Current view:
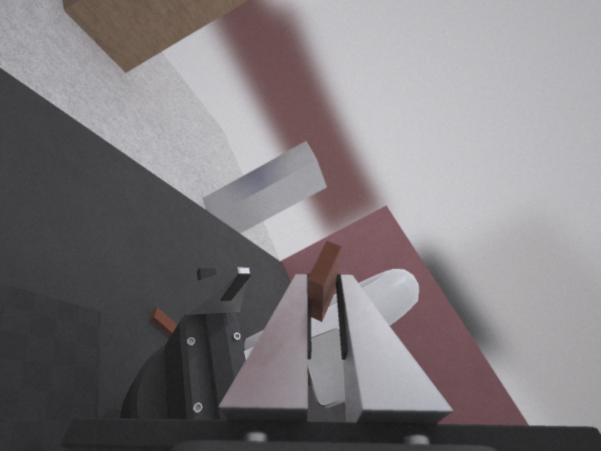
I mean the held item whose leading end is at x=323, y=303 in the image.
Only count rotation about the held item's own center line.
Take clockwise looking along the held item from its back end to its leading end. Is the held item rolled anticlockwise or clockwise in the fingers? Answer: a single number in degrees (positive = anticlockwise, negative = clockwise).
-25
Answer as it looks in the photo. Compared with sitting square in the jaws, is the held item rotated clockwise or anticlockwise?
clockwise
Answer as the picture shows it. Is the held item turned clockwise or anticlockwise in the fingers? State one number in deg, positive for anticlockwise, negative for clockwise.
-25
